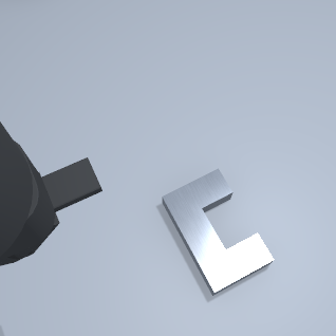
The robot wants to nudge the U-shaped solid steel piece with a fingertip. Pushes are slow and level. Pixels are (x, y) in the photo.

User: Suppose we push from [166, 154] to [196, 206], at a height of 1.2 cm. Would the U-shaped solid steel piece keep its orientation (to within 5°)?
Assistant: Yes.
